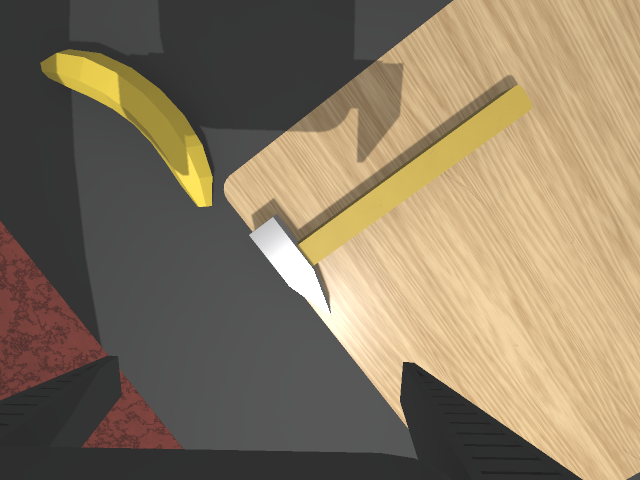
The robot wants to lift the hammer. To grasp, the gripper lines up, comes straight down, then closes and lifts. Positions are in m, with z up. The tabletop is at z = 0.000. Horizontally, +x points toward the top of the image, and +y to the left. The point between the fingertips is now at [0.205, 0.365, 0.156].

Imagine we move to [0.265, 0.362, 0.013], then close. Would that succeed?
No.

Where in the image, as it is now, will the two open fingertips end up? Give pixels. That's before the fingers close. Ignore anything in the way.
[227, 192] and [360, 196]

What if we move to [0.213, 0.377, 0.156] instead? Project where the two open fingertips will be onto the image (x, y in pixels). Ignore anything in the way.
[82, 355] and [368, 362]

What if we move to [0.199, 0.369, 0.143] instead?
[130, 369] and [381, 375]

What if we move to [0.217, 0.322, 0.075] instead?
[268, 276] and [437, 280]

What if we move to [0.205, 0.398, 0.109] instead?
[110, 319] and [312, 324]

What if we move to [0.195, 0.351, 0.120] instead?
[196, 349] and [408, 353]

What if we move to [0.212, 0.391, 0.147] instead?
[64, 345] and [329, 351]

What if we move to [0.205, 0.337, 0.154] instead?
[196, 371] and [471, 377]
